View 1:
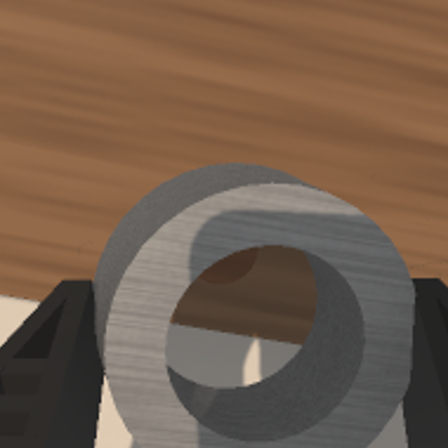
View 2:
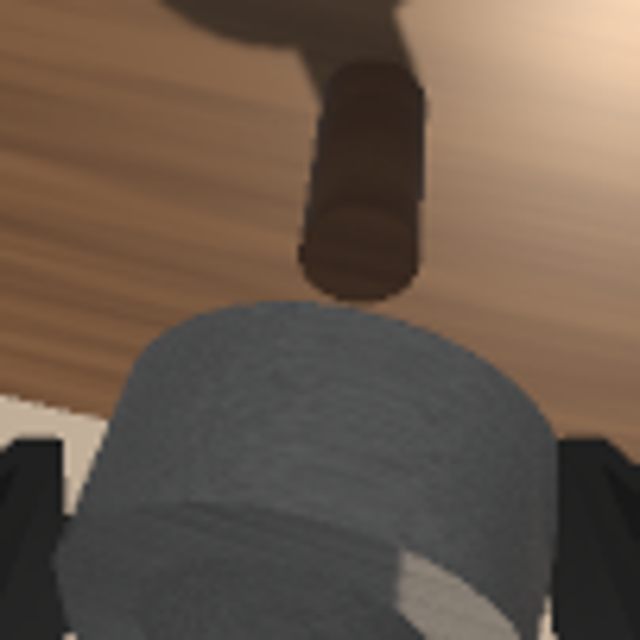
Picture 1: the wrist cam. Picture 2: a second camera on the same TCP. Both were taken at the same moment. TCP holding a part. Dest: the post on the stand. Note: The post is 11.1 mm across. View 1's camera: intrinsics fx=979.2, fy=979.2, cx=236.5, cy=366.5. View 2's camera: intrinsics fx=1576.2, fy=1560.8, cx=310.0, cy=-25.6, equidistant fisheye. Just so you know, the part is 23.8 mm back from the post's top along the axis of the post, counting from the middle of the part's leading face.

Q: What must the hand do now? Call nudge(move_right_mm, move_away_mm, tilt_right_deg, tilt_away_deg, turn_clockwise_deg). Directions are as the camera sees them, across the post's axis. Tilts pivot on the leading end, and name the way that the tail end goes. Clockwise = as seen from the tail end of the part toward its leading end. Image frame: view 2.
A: nudge(0.0, -0.9, 8, -8, 0)
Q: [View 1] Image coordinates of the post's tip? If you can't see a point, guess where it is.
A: [221, 249]
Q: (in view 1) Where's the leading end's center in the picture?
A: [231, 304]
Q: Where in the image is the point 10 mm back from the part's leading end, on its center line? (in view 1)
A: [249, 325]
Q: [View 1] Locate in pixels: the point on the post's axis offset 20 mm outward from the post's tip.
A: [229, 299]
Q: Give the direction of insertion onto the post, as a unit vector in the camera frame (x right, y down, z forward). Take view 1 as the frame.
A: [-0.07, -0.44, 0.90]
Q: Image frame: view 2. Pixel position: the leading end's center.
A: [341, 451]
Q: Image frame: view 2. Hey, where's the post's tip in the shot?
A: [359, 258]
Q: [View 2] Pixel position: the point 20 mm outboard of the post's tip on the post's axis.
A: [344, 410]
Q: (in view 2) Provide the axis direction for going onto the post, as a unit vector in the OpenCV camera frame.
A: [0.08, -0.47, 0.88]
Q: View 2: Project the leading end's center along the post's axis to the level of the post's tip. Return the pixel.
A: [358, 266]
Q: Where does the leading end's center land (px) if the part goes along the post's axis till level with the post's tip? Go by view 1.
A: [221, 243]
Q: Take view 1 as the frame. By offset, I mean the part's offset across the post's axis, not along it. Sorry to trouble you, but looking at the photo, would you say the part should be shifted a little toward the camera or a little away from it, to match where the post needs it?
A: away
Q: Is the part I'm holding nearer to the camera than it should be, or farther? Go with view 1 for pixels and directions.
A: It's nearer than it should be.
